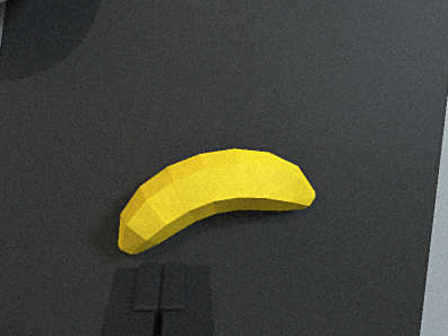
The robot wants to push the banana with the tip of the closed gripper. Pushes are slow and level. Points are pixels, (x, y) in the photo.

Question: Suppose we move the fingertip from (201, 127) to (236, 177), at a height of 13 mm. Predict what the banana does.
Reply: It slides, and turns clockwise by about 30° (seen from above).
